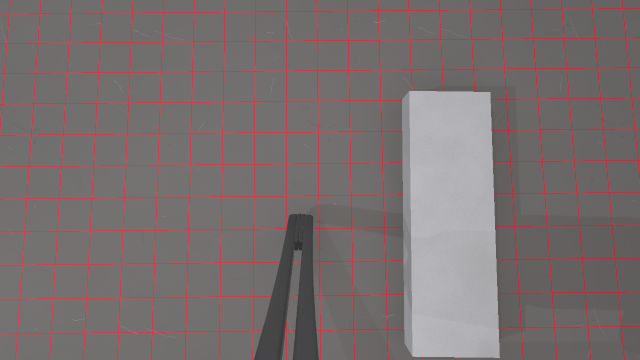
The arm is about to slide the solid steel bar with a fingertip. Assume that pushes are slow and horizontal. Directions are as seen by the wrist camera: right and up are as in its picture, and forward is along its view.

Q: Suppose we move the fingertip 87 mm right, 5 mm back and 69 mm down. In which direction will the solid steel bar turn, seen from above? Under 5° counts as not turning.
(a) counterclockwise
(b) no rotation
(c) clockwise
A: a

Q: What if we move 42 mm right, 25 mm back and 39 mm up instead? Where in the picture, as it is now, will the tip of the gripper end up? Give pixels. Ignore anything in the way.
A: (392, 137)

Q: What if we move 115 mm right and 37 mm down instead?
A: (514, 285)
